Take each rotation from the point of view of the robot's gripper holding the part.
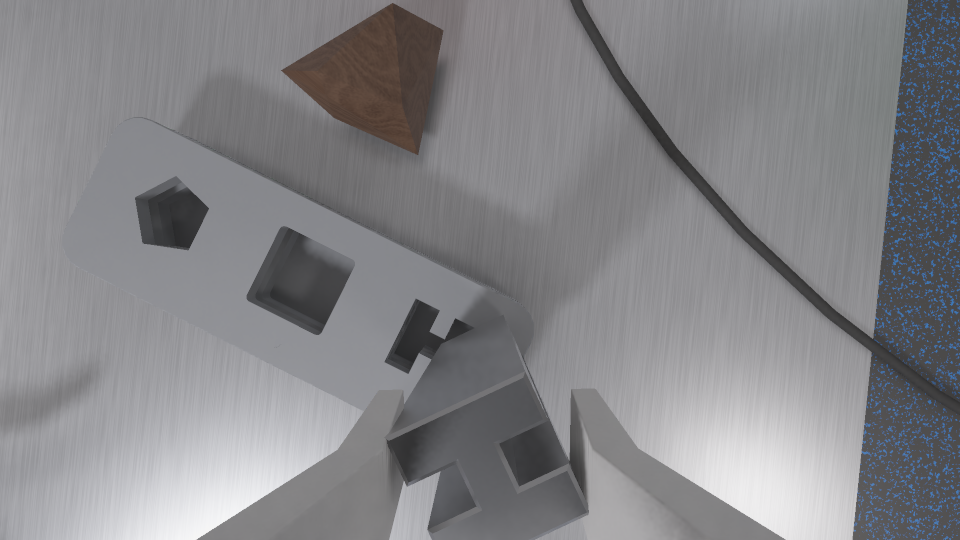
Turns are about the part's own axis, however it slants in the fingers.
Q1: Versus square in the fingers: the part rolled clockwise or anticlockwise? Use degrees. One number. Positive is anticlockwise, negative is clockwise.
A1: 25
